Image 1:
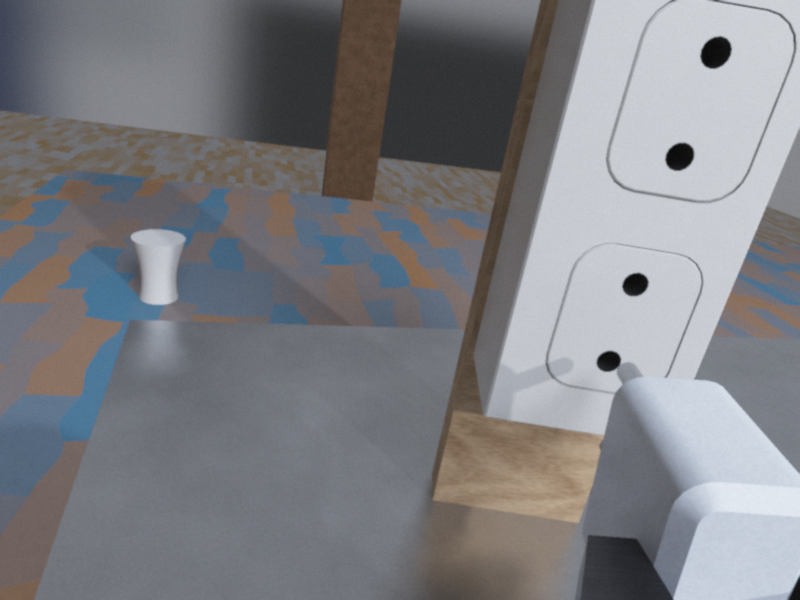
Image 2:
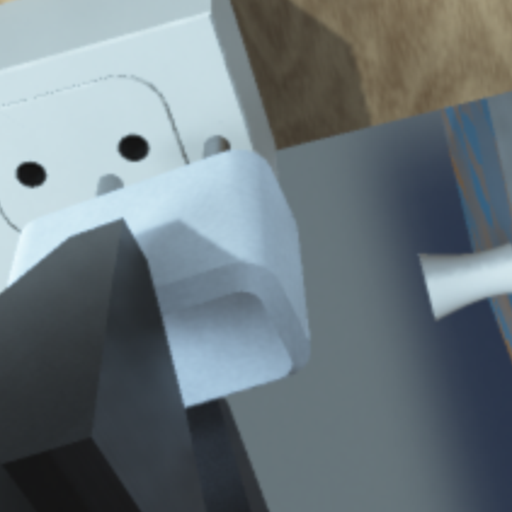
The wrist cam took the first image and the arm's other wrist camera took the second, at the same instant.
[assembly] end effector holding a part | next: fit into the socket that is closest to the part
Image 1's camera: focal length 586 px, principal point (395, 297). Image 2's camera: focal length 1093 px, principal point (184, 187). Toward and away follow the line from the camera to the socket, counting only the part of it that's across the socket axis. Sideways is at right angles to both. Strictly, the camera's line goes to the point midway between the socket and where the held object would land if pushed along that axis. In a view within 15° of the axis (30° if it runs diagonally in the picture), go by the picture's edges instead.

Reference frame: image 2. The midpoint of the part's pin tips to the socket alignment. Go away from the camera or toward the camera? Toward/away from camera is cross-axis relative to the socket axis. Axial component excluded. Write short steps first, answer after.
Image 2: tip at (163, 164), socket at (81, 161)
Image 1: tip at (617, 408), socket at (621, 324)
Let g be the gap along the axis, d the offset away from image 2's camera, and s the offset to the right in image 2
s ≈ 13.6 mm
In image 2 it looks -2.0 mm out along the axis: 0.53 g + 0.84 d - 0.06 s = -2.0
In image 1 it looks 14.5 mm out along the axis: 0.52 g - 0.82 d + 0.25 s = 14.5
Solving: g = 9.6 mm, d = -7.5 mm
=> away

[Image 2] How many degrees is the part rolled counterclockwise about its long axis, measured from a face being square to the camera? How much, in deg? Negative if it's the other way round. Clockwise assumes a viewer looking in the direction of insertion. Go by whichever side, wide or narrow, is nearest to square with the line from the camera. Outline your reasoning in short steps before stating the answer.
Across its tip, its midline runs from (99, 187) to (228, 141)
Square to the camera, that would run from (92, 159) to (233, 169)
So it's rolled about 28° counterclockwise
=> 28

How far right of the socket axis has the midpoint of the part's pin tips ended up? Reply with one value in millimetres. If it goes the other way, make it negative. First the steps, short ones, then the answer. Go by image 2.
Tip at (163, 164), socket at (81, 161)
Gap along the axis ≈ 9.6 mm
Pushed straight in, it lands at (165, 135)
Its miss has a component of 79.1 px right
Scale that way ≈ 5.82 px/mm
Offset = 79.1 / 5.82 = 13.6 mm
=> 13.6

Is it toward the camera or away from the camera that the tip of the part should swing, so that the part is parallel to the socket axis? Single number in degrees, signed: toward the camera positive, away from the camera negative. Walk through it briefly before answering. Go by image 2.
Tip at (163, 164)
30 mm back along its center line: (154, 276)
If it were straight, that would be at (154, 276)
The difference has a component of 0.0 px toward the camera
At about 5.64 px/mm, that's 0.0 / 5.64 = 0.0 mm
Its rear end leans asin(0.0 / 30) = 0° that way
=> 0

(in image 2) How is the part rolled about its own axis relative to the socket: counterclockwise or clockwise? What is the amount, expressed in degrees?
counterclockwise, 6°

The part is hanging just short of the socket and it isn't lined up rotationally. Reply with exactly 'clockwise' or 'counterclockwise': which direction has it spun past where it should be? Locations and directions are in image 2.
counterclockwise

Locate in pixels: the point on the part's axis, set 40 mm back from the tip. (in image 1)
(696, 556)

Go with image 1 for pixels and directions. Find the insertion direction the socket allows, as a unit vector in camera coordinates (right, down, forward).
[0.05, -0.39, 0.92]

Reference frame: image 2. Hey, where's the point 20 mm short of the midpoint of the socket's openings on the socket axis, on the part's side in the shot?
(69, 227)

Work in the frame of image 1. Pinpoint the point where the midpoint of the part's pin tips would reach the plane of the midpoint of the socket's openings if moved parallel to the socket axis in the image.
(604, 384)

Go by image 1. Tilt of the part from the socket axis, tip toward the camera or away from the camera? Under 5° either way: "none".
none
